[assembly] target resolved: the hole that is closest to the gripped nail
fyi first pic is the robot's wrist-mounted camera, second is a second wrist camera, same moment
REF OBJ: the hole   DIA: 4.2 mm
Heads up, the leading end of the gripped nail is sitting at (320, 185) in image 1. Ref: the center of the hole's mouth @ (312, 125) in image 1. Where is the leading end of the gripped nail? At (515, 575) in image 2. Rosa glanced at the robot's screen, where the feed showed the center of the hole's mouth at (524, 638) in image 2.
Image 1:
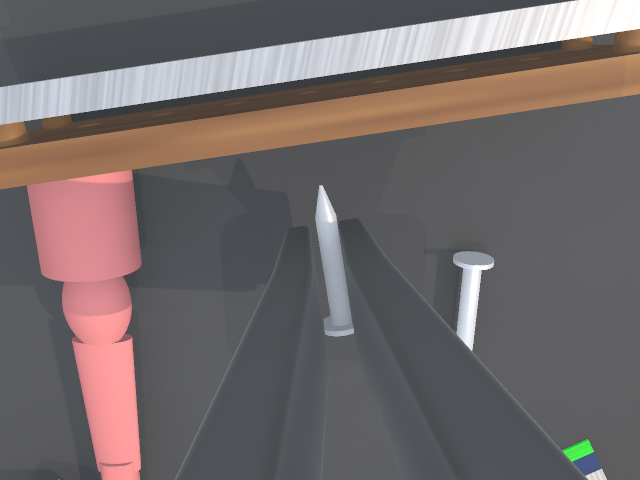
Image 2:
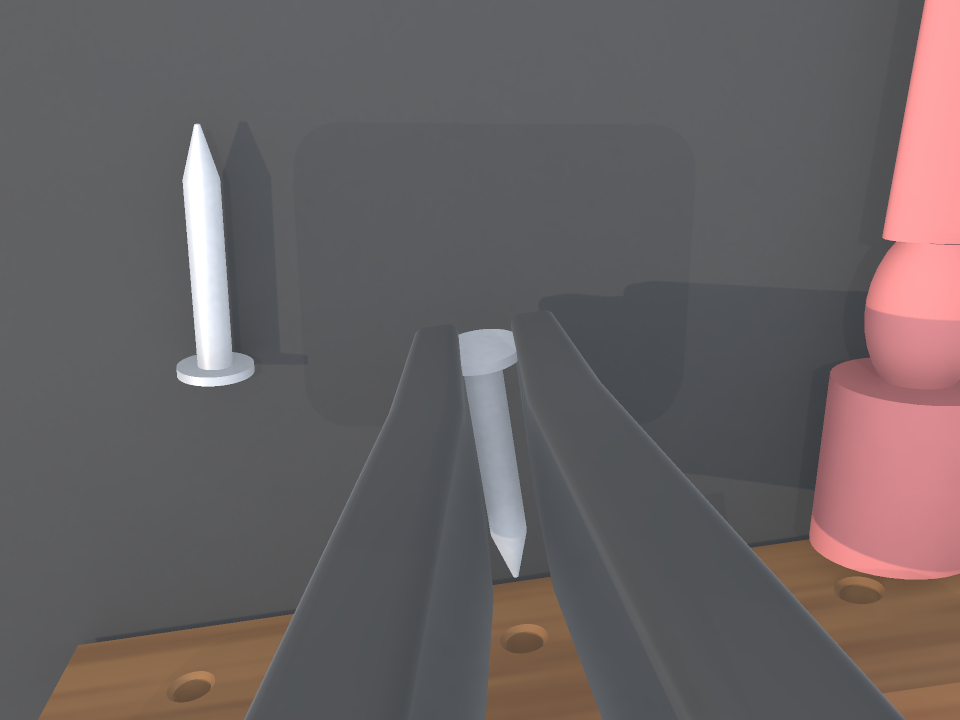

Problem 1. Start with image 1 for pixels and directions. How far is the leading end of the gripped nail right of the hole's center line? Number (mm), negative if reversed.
0
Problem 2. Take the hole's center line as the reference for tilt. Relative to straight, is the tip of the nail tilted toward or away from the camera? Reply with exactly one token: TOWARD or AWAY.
AWAY
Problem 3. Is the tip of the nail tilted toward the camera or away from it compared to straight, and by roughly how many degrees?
Away from the camera, 5°
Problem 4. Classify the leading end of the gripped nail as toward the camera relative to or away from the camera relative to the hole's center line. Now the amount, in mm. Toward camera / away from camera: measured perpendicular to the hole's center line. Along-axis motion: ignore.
Toward, 3 mm
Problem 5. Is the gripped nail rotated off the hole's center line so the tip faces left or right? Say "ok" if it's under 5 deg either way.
ok
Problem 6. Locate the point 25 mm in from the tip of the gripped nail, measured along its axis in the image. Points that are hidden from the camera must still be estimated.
(341, 316)
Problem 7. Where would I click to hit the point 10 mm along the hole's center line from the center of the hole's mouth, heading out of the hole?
(320, 181)
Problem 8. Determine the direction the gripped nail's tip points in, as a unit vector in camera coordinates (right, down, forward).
[-0.15, -0.95, -0.26]
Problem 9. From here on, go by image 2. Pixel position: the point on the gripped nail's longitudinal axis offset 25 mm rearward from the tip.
(482, 366)
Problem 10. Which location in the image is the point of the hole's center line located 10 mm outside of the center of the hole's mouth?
(512, 561)
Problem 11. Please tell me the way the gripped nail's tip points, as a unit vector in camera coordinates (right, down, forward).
[0.15, 0.90, 0.41]
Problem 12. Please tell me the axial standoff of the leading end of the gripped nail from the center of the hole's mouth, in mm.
10 mm
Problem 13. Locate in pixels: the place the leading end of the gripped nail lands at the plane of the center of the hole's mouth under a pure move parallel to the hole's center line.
(527, 654)
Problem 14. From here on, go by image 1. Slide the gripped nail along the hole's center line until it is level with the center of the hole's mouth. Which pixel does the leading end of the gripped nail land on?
(312, 128)
